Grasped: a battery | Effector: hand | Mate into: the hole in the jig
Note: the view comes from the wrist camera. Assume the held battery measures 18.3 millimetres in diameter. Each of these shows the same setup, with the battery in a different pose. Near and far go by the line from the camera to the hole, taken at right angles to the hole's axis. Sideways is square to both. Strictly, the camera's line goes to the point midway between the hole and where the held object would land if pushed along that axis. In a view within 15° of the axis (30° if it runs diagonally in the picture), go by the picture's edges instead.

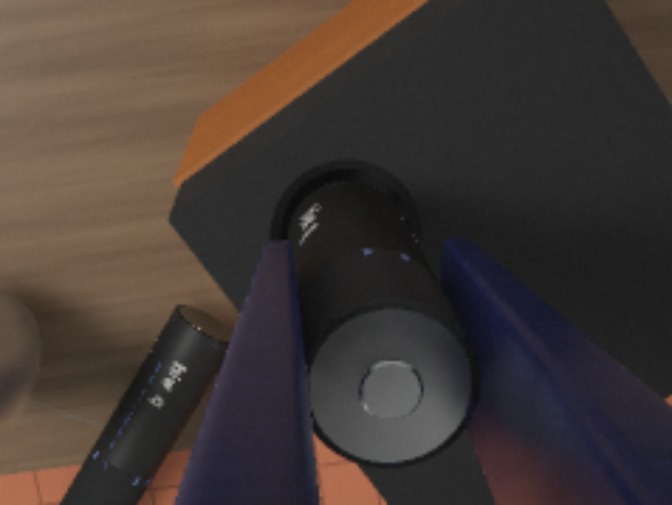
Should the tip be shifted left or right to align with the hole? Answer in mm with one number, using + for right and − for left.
0
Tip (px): (347, 239)
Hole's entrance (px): (345, 235)

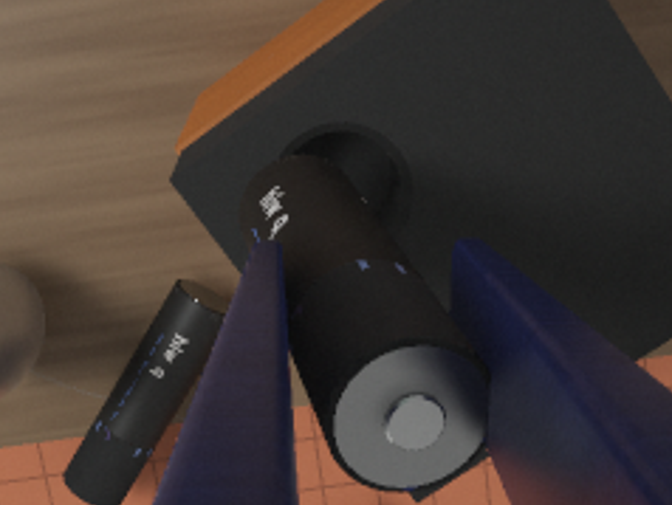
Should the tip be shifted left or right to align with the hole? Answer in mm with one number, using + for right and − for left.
7
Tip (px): (298, 212)
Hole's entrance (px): (340, 195)

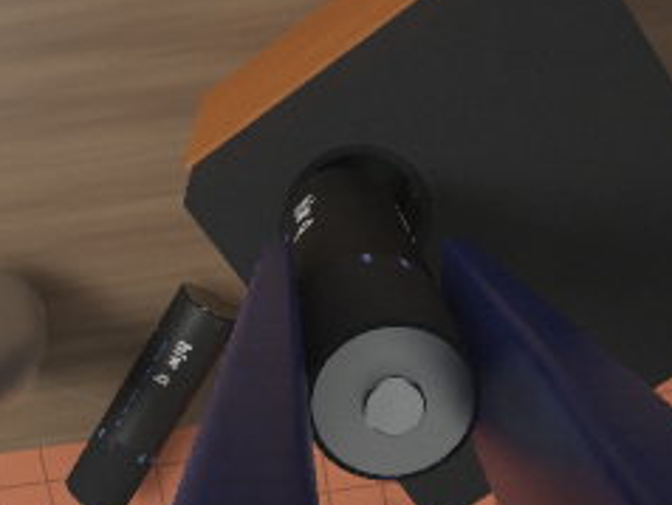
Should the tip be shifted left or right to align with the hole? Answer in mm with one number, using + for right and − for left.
3
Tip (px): (339, 226)
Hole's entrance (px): (358, 218)

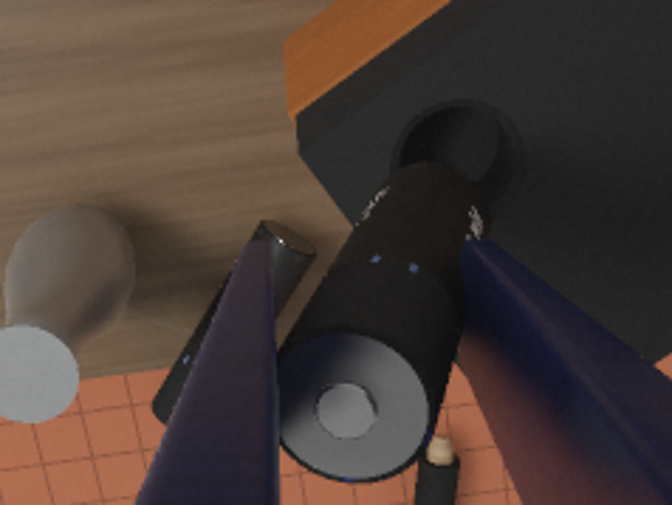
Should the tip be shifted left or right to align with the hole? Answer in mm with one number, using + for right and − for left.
8
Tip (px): (429, 220)
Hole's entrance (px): (458, 166)

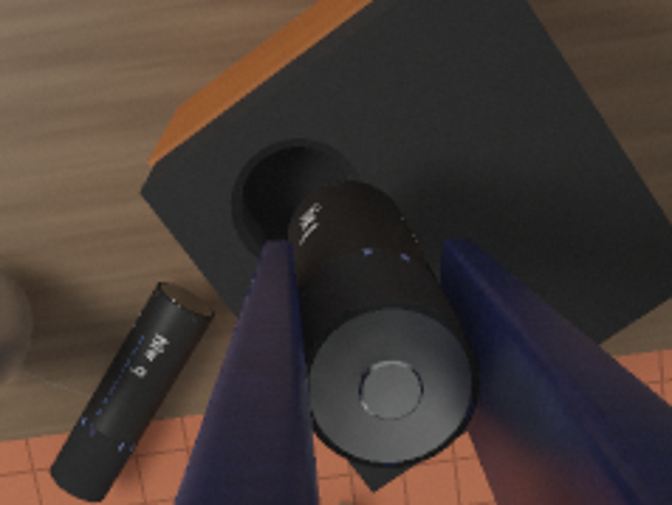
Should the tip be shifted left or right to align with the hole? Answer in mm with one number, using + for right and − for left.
-7
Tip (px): (347, 239)
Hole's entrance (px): (298, 206)

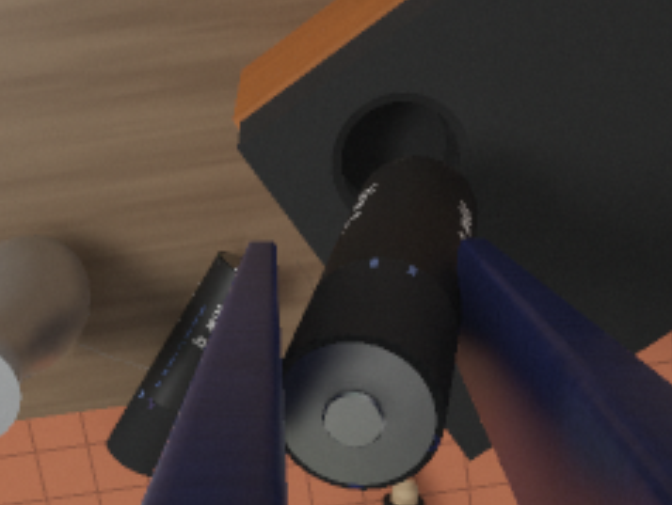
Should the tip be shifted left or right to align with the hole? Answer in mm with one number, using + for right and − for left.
0
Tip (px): (416, 213)
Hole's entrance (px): (401, 163)

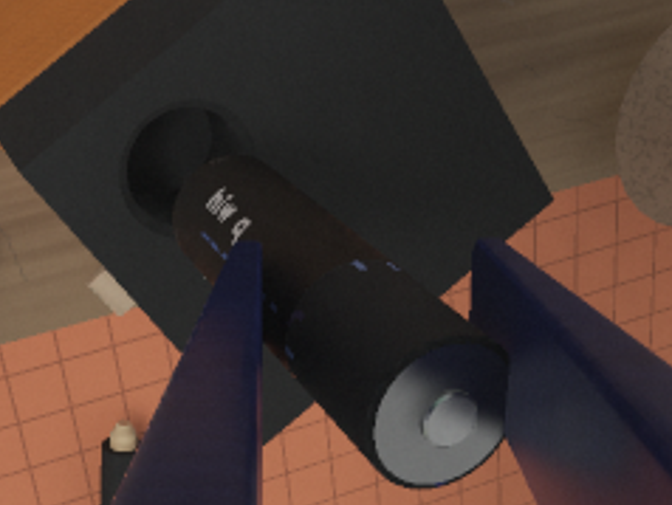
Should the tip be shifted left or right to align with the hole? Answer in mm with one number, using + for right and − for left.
0
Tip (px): (229, 212)
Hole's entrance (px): (189, 170)

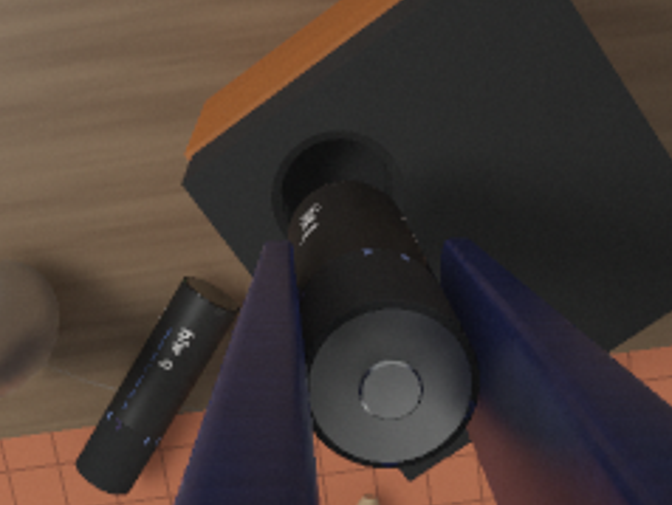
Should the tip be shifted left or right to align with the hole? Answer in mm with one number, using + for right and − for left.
0
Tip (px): (347, 239)
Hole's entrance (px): (338, 197)
